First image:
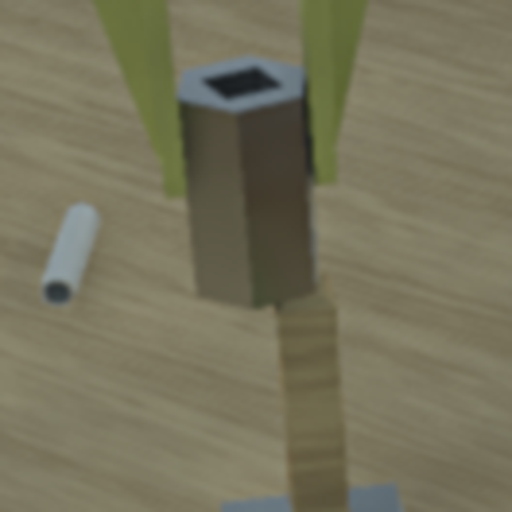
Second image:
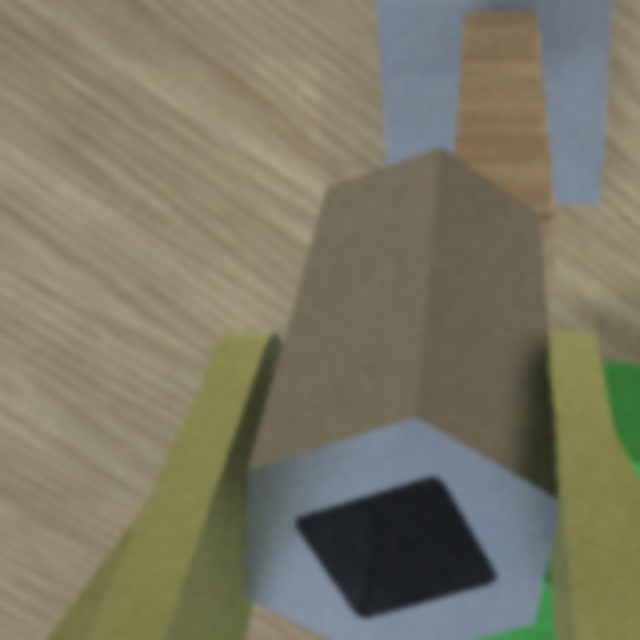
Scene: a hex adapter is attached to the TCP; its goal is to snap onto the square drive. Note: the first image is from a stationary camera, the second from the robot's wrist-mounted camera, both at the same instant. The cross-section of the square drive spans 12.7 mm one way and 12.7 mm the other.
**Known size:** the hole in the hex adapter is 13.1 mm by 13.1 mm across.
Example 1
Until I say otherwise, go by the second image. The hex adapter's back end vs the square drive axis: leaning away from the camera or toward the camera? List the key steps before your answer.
Leading end at (427, 251)
30 mm back along its center line: (410, 424)
If it were straight, that would be at (409, 433)
The difference has a component of 8.7 px toward the camera
At about 7.79 px/mm, that's 8.7 / 7.79 = 1.1 mm
Its back end leans asin(1.1 / 30) = 2° that way, so its leading end points away from the camera
Answer: toward

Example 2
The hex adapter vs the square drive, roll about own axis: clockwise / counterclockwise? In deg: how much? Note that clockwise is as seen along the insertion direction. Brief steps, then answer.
Across its leading end, its midline runs from (325, 286) to (532, 215)
Matched to the square drive, that would run from (314, 251) to (540, 251)
So it's rolled about 22° counterclockwise
Answer: counterclockwise, 22°

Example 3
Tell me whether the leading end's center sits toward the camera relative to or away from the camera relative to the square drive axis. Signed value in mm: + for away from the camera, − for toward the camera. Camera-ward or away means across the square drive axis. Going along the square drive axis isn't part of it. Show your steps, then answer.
The second image: leading end at (427, 251), square drive at (503, 262)
The first image: leading end at (258, 280), square drive at (303, 287)
Let g be the gap along the axis, d the offset away from the second image's camera, and s the offset to the right in the second image
s ≈ -9.2 mm
In the second image it looks -1.5 mm out along the axis: 0.58 g + 0.81 d + 0.05 s = -1.5
In the first image it looks 2.2 mm out along the axis: 0.87 g - 0.5 d = 2.2
Solving: g = 1.3 mm, d = -2.2 mm
Answer: -2.2

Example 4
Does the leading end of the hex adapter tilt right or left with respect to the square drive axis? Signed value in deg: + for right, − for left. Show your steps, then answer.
Leading end at (427, 251)
30 mm back along its center line: (410, 424)
If it were straight, that would be at (409, 433)
The difference has a component of 0.2 px right
At about 10.58 px/mm, that's 0.2 / 10.58 = 0.0 mm
Its back end leans asin(0.0 / 30) = 0° that way
Answer: 0

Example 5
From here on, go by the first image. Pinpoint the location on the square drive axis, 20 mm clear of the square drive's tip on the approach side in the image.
(297, 203)

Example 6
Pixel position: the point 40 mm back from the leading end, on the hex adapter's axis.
(243, 106)

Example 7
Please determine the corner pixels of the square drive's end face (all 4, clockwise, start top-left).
(276, 277), (325, 272), (330, 297), (280, 302)

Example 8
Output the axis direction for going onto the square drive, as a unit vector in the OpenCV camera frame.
[-0.01, 0.86, 0.51]

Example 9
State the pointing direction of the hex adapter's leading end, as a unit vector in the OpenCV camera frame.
[0.00, 0.88, 0.48]

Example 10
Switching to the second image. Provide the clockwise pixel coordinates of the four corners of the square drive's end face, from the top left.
(459, 227), (547, 227), (545, 297), (460, 297)

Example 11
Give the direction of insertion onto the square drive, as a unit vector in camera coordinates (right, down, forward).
[0.00, -0.51, 0.86]

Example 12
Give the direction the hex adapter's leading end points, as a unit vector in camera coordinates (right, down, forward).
[0.00, -0.47, 0.88]

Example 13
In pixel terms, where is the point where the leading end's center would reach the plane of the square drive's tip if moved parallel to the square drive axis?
(427, 245)

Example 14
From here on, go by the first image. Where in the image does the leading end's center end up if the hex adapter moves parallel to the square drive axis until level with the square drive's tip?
(259, 285)

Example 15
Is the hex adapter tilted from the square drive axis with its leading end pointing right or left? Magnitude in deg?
0°
